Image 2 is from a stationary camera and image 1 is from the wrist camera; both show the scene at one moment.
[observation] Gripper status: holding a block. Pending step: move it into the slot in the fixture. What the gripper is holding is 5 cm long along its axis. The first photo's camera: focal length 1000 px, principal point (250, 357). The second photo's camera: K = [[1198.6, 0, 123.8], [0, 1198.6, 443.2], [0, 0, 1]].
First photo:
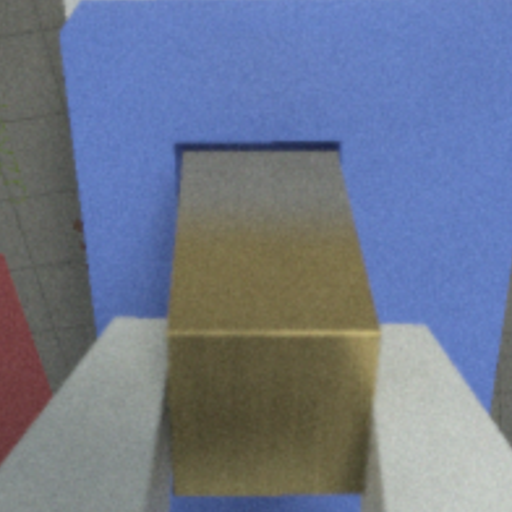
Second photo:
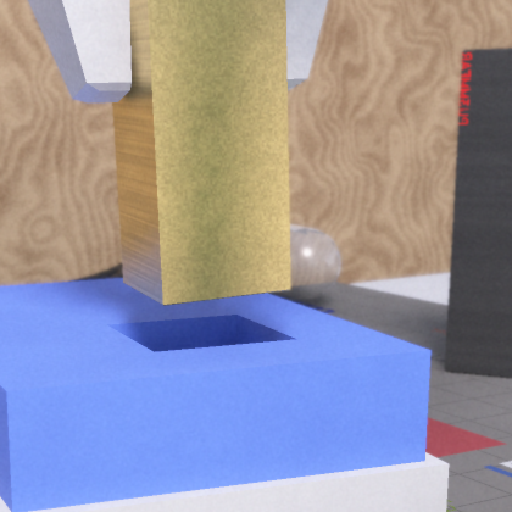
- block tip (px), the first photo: (259, 220)
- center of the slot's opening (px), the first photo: (258, 217)
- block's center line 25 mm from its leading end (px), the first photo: (264, 303)
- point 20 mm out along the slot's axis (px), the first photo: (255, 280)
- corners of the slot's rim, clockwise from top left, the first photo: (173, 142), (341, 141), (336, 287), (182, 287)
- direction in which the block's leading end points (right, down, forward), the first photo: [-0.02, -0.55, 0.84]
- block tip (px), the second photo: (204, 286)
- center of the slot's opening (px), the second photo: (198, 331)
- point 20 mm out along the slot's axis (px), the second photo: (198, 216)
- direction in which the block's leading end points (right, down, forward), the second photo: [0.06, 0.95, 0.31]
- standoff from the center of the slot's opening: 0.85 cm
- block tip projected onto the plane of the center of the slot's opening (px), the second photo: (204, 335)
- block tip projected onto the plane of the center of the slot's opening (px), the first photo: (260, 196)
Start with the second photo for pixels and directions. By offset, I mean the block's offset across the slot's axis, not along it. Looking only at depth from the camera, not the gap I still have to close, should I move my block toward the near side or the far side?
Toward the far side.
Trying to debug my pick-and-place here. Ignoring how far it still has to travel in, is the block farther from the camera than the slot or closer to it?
Closer
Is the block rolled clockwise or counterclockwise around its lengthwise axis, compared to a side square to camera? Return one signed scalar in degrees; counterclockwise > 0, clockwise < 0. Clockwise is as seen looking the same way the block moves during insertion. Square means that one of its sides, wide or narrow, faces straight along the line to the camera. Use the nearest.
20
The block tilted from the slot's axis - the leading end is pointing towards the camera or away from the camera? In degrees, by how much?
2 deg away
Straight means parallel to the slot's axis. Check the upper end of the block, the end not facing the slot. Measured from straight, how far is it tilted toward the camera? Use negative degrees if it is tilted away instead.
2°
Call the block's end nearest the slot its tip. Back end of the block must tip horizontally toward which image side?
Right
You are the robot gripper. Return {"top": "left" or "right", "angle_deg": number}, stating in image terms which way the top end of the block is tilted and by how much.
{"top": "left", "angle_deg": 2}
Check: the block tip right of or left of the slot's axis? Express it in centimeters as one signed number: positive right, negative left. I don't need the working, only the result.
0.10
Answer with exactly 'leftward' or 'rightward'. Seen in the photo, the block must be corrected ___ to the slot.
leftward
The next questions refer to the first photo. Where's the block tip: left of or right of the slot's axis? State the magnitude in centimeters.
0.02 cm right
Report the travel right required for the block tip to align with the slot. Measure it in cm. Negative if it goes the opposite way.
-0.02
